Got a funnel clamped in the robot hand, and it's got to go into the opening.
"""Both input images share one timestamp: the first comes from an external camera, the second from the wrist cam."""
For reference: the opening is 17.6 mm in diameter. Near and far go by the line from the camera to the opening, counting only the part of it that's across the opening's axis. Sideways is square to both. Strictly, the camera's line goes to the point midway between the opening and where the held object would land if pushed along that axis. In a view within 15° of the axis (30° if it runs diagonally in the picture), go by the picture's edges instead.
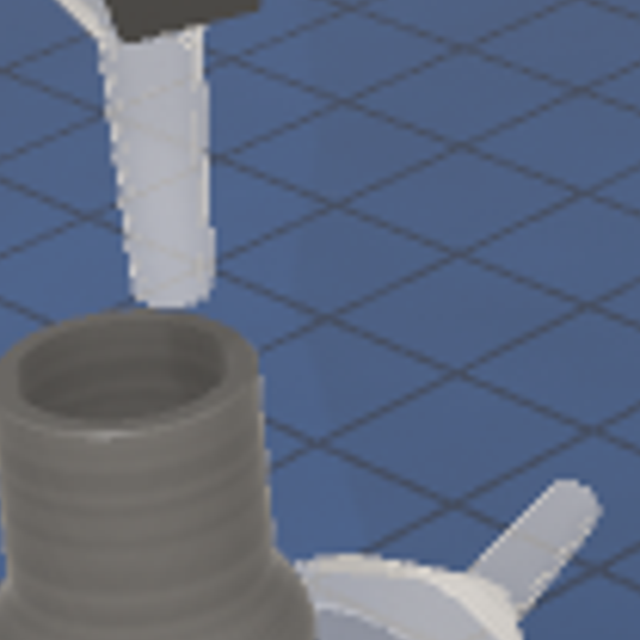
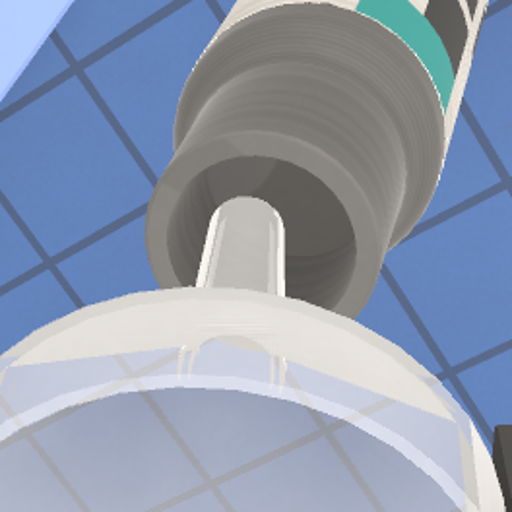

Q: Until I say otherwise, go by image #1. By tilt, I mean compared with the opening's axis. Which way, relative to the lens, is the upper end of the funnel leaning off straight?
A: Toward the lens

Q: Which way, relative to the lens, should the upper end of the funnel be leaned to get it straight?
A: Away from the lens

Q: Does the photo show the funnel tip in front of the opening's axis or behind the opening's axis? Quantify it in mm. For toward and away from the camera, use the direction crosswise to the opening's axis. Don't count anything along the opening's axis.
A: 0.3 mm behind

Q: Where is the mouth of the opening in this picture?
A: (121, 368)

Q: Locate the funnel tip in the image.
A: (172, 285)

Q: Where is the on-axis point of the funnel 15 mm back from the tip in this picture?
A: (158, 128)

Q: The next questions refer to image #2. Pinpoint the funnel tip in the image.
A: (246, 231)

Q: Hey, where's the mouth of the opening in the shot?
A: (260, 247)

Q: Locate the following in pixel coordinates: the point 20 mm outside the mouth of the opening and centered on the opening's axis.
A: (213, 351)

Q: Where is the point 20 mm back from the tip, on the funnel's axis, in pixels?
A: (234, 345)

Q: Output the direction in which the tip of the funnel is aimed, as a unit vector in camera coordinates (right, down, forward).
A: [0.06, -0.57, 0.82]

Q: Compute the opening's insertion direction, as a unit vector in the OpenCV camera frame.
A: [0.21, -0.55, 0.81]

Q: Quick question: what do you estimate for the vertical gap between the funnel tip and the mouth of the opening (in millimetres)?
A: 6.9

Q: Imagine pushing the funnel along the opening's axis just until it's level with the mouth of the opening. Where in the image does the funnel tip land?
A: (261, 199)

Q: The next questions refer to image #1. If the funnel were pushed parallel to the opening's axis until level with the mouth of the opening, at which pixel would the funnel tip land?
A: (179, 361)

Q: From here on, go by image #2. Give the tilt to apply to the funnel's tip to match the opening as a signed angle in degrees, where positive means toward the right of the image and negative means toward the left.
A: +8°

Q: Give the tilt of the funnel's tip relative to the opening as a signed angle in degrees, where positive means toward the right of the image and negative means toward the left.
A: -8°
